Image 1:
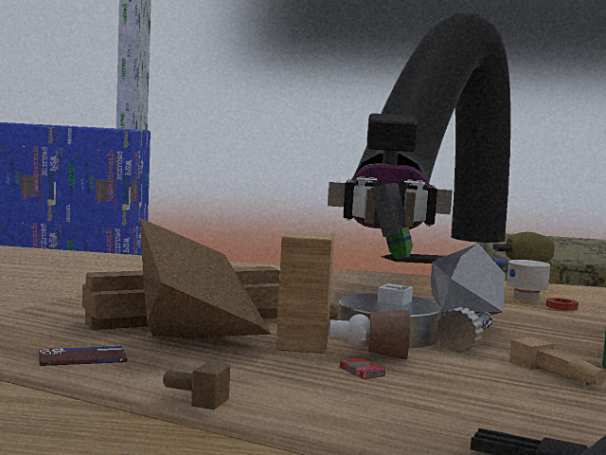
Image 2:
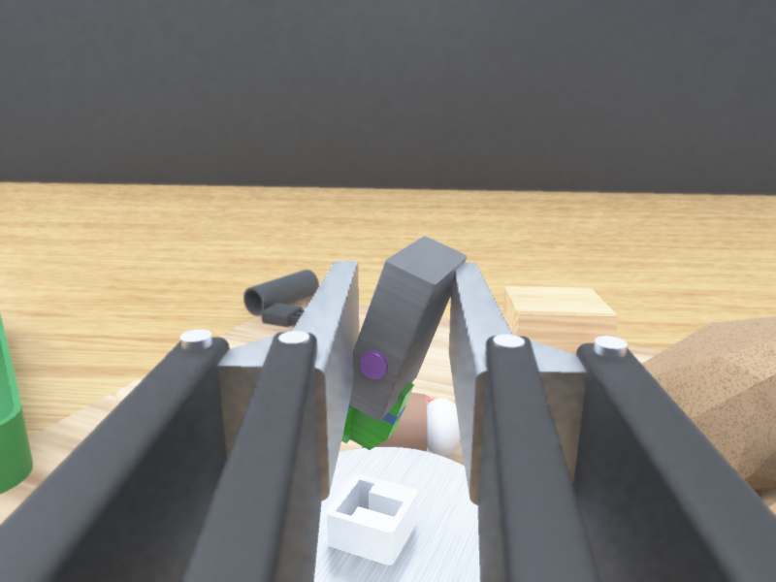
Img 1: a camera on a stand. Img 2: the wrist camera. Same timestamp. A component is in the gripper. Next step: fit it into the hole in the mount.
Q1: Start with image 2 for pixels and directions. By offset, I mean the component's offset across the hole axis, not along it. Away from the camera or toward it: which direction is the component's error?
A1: Toward the camera.
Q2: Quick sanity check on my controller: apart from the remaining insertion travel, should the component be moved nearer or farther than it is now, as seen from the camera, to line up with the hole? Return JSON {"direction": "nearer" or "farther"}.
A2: {"direction": "farther"}
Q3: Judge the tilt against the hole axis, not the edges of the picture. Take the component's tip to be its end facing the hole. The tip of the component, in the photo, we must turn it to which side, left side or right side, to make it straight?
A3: right
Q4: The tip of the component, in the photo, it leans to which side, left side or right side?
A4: left
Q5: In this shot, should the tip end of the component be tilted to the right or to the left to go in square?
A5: It should be tilted to the right.
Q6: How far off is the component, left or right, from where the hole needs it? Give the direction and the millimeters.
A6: 3.8 mm left
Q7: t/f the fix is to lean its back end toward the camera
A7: false
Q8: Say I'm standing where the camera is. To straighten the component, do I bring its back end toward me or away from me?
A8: Away
